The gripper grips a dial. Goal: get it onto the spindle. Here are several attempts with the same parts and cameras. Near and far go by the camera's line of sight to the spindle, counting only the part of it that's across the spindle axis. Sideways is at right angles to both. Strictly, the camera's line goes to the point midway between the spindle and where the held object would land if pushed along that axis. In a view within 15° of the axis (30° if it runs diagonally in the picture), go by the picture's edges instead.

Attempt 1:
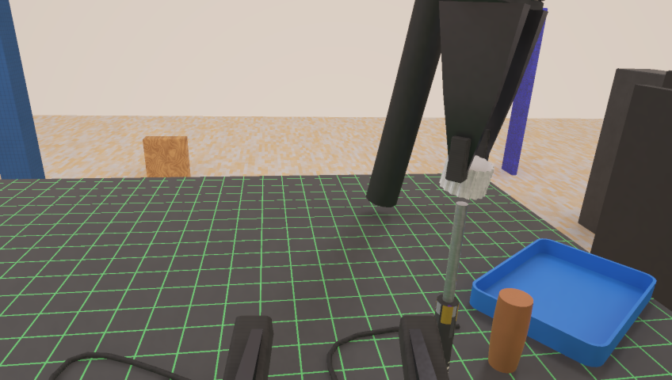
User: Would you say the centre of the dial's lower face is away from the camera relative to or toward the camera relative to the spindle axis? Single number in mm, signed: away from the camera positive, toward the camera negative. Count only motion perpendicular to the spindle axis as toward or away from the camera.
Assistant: -5
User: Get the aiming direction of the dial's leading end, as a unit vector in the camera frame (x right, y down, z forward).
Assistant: [-0.16, 0.88, 0.45]

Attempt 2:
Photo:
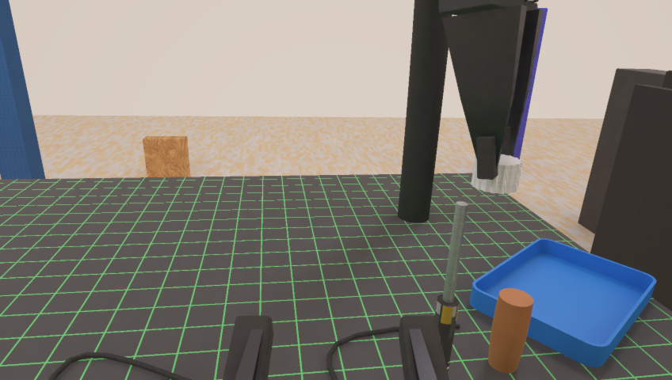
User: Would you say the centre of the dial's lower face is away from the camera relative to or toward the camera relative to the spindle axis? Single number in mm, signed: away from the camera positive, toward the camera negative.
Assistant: 11
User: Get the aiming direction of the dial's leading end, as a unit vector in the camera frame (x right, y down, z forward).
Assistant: [-0.03, 0.94, 0.34]

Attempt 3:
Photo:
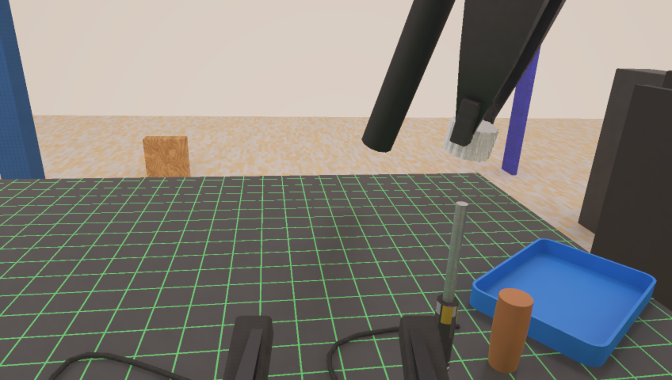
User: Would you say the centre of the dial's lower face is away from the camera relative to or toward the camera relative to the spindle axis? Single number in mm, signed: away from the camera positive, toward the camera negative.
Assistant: 2
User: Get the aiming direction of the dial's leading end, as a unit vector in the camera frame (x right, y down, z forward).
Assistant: [-0.16, 0.87, 0.48]

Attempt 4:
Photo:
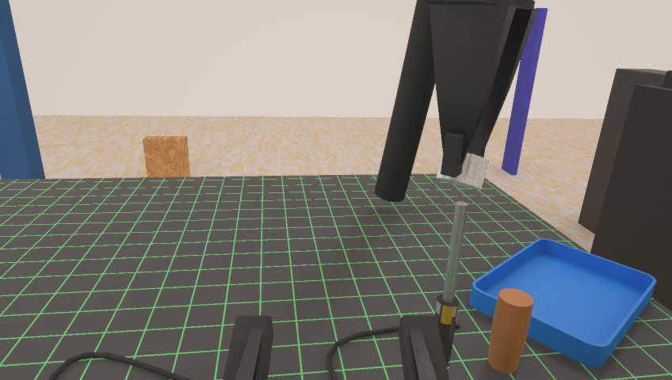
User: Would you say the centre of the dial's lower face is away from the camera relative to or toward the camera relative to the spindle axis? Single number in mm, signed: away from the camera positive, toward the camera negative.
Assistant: 1
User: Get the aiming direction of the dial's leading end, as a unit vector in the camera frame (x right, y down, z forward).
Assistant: [-0.27, 0.96, 0.00]

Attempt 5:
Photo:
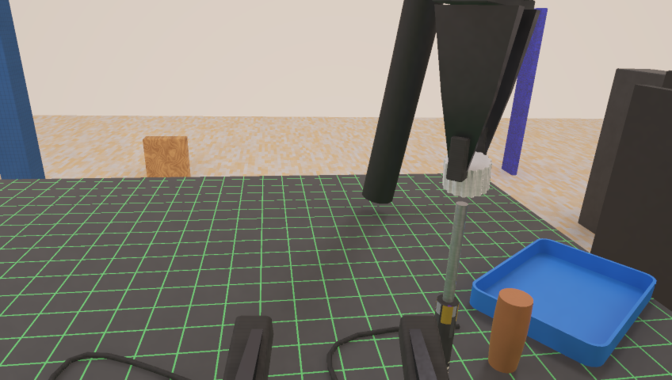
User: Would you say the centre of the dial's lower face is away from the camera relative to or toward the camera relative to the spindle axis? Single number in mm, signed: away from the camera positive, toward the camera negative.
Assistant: 1
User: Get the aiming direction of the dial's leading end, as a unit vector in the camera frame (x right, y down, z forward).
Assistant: [0.07, 0.86, 0.50]

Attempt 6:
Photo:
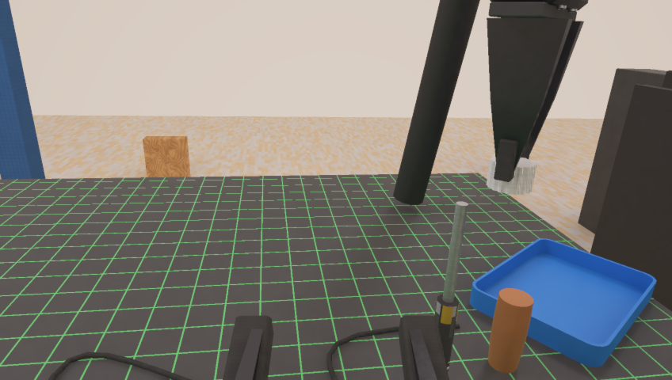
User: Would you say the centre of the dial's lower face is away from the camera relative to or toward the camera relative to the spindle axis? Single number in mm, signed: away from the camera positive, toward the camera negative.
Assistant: 24
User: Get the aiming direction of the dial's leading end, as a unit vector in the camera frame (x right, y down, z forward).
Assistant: [-0.04, 0.94, 0.35]

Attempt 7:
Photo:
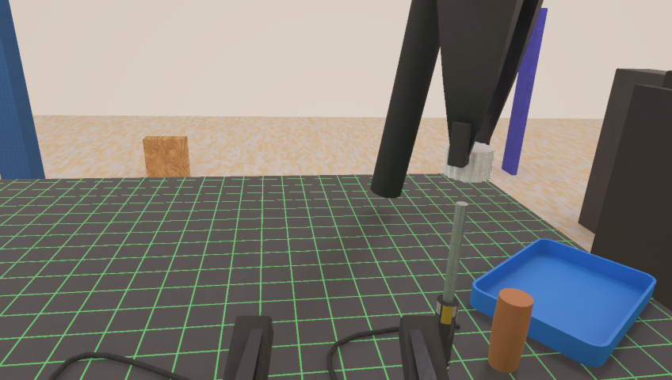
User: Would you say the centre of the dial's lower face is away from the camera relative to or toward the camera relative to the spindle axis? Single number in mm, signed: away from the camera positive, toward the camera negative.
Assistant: 0
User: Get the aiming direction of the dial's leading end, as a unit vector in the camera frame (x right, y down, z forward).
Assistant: [-0.04, 0.94, 0.35]
